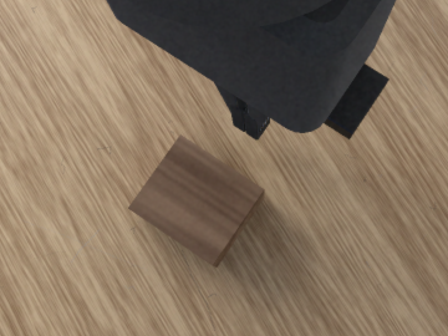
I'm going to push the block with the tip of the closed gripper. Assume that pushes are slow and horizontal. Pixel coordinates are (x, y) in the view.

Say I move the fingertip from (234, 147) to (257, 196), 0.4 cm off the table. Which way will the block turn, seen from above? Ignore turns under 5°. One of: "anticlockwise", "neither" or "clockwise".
clockwise
